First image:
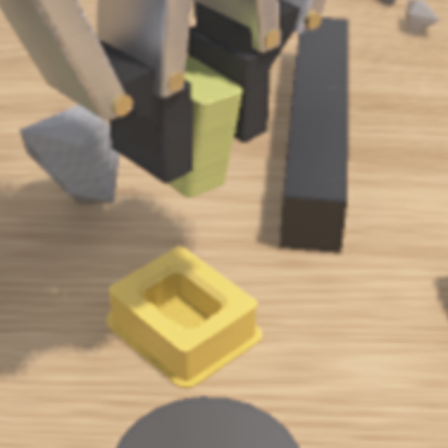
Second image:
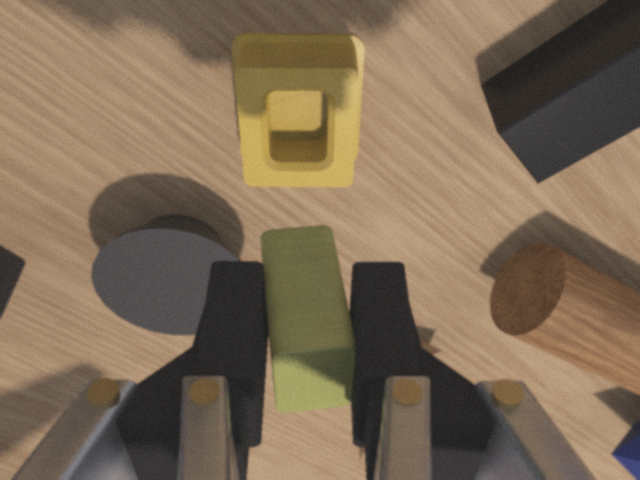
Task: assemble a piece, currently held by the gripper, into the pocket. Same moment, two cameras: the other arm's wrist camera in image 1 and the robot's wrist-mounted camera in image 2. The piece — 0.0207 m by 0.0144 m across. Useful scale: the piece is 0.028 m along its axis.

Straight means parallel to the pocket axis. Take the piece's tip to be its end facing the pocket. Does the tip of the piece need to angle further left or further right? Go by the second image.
Further right
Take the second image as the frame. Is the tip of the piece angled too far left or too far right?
Too far left
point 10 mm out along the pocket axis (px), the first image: [181, 270]
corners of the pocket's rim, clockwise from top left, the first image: [138, 289], [177, 266], [226, 302], [186, 327]
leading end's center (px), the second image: [297, 260]
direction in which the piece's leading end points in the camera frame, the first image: [-0.14, 0.69, 0.71]
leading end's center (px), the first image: [182, 172]
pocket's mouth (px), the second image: [297, 132]
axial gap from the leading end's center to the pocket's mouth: 45 mm
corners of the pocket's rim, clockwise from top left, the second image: [265, 94], [328, 94], [327, 166], [269, 166]
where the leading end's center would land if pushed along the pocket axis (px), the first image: [185, 295]
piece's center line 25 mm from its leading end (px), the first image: [194, 90]
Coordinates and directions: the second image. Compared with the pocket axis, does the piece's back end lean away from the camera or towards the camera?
away
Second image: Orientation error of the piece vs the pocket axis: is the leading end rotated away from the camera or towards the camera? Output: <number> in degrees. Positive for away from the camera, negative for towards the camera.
-3
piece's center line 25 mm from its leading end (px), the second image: [312, 365]
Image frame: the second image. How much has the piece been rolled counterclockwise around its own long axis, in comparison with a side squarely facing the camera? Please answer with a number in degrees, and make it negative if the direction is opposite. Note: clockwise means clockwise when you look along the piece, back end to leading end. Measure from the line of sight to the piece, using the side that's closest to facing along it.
-5
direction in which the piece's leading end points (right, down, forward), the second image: [-0.13, -0.74, 0.66]
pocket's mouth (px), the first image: [182, 295]
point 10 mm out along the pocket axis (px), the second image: [297, 155]
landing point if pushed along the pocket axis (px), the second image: [301, 134]
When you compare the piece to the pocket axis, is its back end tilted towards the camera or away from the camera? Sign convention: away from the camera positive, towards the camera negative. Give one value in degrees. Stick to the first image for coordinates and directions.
+2
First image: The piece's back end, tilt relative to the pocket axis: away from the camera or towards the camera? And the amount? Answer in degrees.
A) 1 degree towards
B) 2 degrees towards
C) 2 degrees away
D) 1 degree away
C
